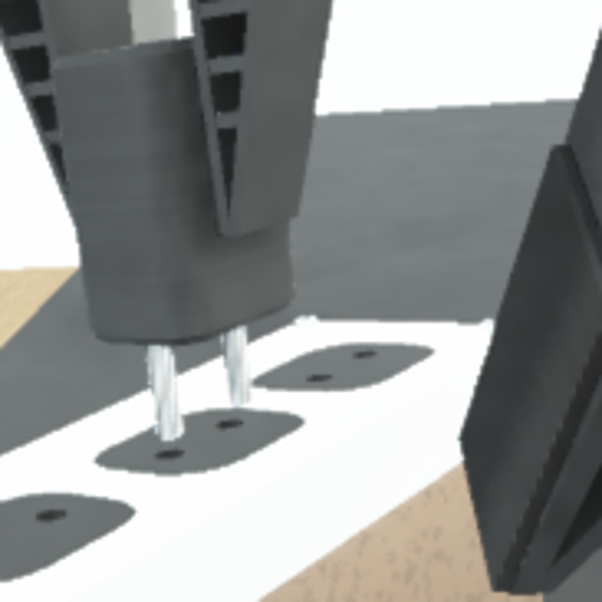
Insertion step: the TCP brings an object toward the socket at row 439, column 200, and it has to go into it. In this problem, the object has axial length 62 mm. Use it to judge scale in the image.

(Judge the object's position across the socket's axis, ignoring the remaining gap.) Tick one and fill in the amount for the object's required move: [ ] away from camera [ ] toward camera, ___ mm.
Away from camera, 25.1 mm
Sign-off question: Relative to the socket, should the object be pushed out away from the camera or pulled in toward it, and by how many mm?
Out away from the camera, 25.1 mm
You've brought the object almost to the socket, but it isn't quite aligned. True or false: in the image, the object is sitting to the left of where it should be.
False
